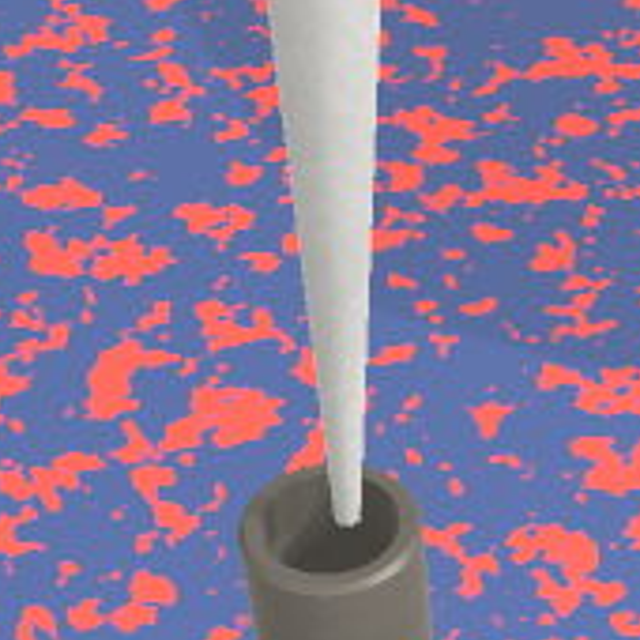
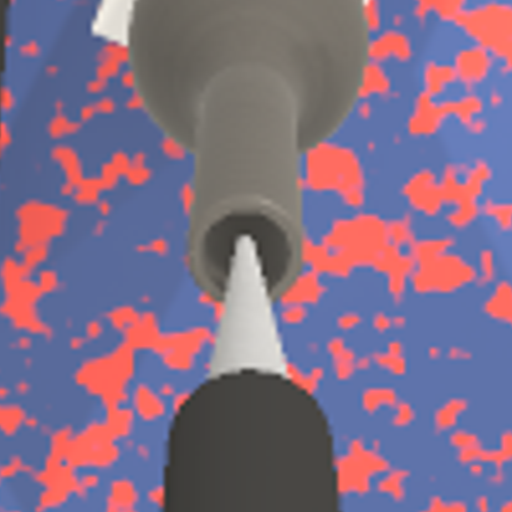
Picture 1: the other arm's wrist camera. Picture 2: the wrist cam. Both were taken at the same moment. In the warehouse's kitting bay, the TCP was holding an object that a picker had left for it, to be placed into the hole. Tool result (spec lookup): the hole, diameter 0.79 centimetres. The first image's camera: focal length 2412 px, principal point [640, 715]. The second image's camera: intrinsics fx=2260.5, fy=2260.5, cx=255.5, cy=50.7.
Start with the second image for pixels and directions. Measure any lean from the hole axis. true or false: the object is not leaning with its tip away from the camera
false
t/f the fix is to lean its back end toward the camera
false
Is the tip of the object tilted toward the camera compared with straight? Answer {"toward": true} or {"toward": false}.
{"toward": false}
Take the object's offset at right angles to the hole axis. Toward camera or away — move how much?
1.0 mm away from the camera.
